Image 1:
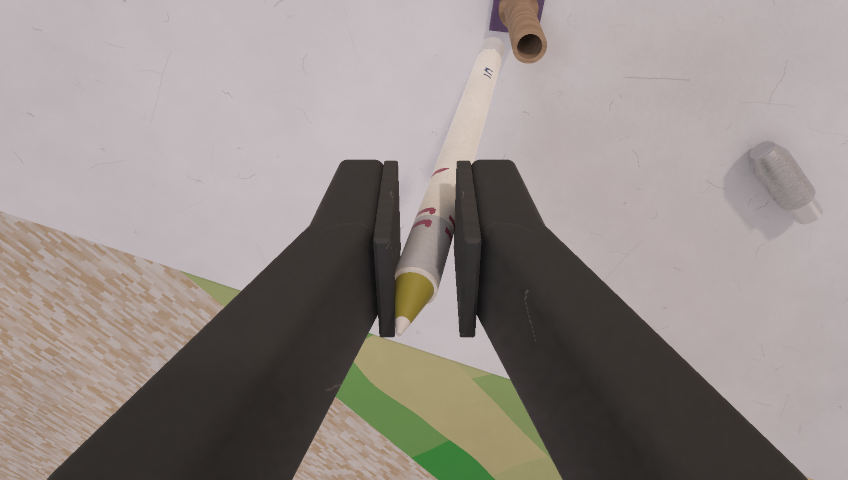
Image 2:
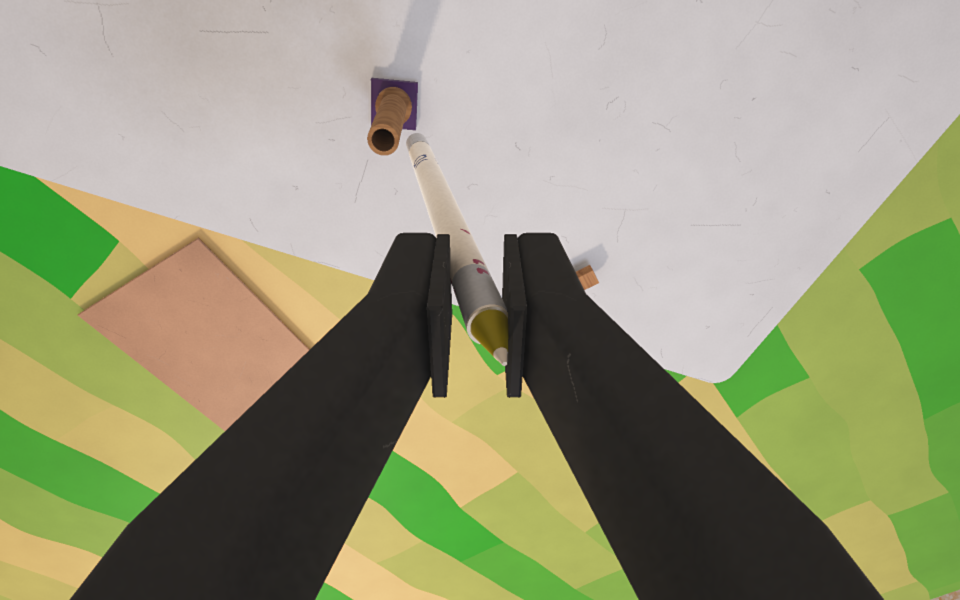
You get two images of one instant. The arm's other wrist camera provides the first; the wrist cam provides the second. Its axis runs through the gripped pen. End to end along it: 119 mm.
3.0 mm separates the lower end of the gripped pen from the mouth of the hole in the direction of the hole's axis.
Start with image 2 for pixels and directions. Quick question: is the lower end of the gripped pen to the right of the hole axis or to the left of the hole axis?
Right
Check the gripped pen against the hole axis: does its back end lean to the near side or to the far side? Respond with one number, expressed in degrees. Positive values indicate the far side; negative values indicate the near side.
-4
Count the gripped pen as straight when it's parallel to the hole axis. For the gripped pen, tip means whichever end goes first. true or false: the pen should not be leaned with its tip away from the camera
true
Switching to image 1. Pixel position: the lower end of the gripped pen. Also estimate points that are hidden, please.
[493, 47]
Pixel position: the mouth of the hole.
[529, 46]
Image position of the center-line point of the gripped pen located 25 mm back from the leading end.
[483, 78]
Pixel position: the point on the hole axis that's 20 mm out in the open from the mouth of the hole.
[536, 68]
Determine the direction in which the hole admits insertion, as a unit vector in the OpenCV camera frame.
[0.06, -0.57, 0.82]
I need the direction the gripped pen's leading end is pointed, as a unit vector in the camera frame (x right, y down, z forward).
[0.20, -0.59, 0.79]
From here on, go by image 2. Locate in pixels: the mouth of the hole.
[383, 140]
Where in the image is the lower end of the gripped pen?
[416, 143]
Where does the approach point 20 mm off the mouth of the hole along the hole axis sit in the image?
[377, 159]
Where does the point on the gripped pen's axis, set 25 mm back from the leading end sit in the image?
[425, 165]
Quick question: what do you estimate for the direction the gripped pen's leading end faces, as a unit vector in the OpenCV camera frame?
[-0.20, -0.51, 0.84]
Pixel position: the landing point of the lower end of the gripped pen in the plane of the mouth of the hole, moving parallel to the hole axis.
[416, 140]
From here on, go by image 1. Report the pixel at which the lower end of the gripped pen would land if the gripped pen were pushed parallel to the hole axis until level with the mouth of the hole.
[492, 44]
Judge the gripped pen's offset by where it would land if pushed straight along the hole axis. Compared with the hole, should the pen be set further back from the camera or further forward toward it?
Further back
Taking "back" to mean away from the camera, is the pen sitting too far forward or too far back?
too far forward
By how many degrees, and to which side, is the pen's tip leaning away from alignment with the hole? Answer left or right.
8 degrees, right
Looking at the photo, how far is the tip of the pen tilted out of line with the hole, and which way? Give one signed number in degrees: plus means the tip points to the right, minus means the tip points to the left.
8°
